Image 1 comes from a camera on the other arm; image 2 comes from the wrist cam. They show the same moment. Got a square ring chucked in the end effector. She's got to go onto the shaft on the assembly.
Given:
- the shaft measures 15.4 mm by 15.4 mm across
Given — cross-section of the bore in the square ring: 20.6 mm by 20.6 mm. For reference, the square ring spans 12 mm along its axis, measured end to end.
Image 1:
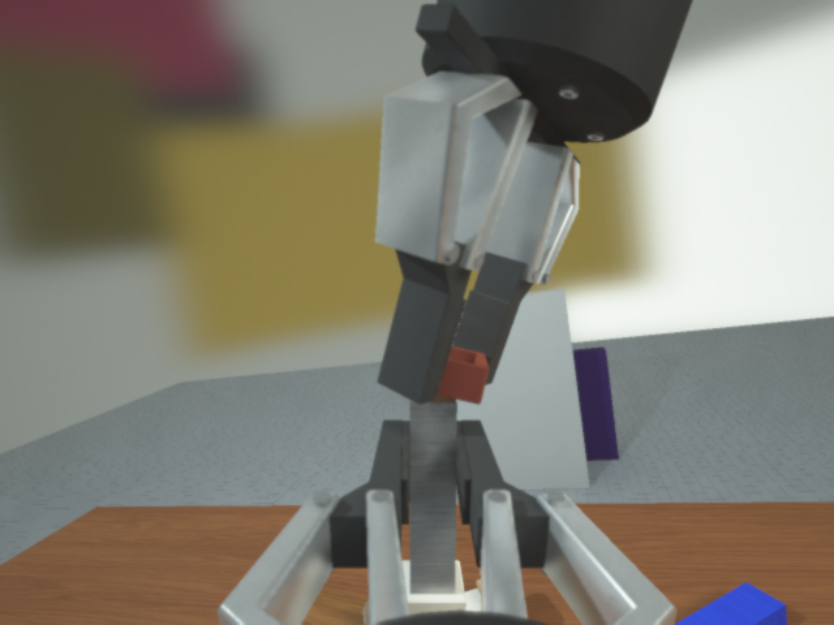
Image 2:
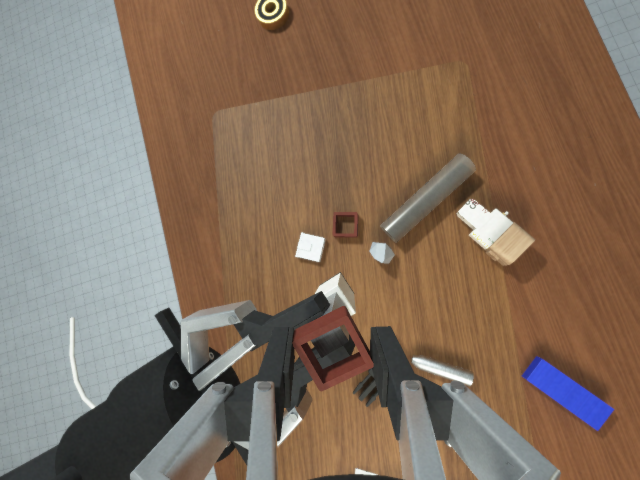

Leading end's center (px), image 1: (440, 385)
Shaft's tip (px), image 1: (432, 396)
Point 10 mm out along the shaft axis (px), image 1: (432, 367)
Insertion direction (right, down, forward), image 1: [0.00, 1.00, 0.09]
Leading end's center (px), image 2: (332, 341)
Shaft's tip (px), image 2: (326, 335)
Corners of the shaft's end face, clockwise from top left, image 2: (304, 330), (331, 313), (349, 341), (321, 358)
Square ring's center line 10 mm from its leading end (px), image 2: (333, 352)
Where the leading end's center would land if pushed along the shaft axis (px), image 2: (332, 339)
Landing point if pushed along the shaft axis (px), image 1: (440, 395)
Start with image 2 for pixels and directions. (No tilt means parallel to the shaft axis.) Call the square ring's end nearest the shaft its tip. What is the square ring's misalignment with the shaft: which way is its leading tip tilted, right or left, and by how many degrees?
Left, 7.0 degrees
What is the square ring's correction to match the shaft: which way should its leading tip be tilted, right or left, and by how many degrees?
Right, 7.0 degrees
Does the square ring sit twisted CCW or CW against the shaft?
It sits twisted 5.6° CW.
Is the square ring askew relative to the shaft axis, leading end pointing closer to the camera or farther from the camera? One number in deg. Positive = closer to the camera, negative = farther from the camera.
9.6
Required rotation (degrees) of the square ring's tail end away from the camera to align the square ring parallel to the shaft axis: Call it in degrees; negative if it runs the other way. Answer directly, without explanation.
-9.6
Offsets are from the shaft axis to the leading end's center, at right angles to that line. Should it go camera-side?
Yes.
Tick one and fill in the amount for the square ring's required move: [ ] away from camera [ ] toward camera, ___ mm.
Toward camera, 1 mm
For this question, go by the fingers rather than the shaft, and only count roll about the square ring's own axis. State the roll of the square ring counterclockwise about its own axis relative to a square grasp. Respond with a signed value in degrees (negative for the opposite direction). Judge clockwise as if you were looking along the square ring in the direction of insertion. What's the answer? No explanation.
27.4
